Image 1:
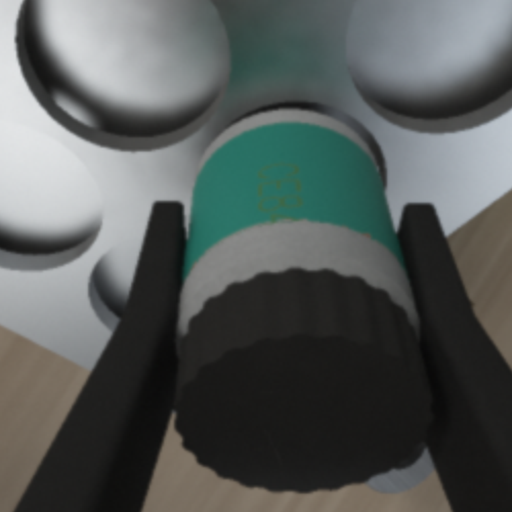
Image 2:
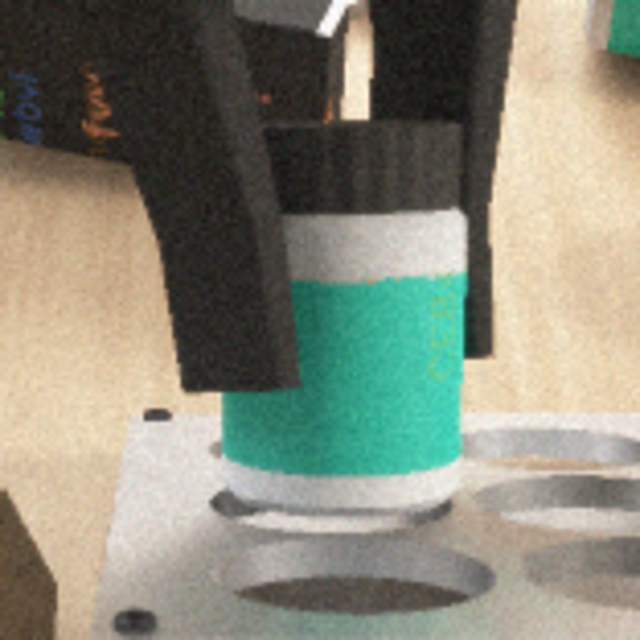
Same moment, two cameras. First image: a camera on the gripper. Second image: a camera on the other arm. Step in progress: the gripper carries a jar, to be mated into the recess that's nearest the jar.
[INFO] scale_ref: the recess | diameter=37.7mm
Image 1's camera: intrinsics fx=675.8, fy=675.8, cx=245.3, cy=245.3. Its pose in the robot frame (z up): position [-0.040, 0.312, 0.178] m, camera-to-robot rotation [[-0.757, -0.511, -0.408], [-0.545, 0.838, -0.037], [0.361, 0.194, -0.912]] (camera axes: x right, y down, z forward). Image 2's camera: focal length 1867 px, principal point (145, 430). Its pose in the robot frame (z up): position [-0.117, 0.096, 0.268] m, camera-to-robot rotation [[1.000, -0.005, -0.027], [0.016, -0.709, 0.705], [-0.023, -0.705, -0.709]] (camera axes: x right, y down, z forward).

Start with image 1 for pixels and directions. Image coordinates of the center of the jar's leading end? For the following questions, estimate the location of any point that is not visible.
(286, 187)

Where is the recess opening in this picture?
(292, 186)

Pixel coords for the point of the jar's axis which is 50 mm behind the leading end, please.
(300, 387)

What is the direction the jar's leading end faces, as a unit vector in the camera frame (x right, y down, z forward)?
[0.01, -0.63, 0.78]

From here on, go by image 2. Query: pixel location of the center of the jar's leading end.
(340, 493)

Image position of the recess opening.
(330, 502)

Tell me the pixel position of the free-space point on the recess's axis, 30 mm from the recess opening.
(332, 308)

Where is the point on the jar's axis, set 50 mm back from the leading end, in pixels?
(343, 165)

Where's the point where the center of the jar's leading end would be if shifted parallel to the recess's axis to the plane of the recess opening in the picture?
(340, 501)

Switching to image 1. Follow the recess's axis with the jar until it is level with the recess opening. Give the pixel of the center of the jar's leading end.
(285, 184)

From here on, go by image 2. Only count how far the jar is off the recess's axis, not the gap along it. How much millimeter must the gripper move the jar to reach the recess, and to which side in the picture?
1.4 mm to the left

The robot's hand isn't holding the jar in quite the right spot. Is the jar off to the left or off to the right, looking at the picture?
It's off to the right.

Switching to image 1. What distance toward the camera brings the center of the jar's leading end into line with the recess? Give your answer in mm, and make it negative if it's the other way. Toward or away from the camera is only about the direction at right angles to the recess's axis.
-0.7

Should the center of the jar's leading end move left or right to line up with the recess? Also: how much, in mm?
Right, 1.3 mm
